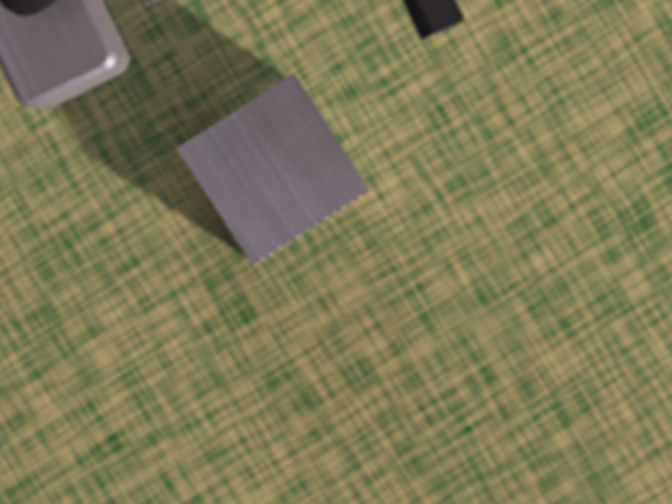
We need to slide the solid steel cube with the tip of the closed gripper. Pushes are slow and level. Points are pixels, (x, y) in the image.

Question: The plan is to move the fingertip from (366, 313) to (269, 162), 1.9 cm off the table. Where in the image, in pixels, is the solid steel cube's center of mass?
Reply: (274, 171)

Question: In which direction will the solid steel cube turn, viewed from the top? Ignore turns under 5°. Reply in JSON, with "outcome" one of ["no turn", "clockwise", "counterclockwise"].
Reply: {"outcome": "no turn"}
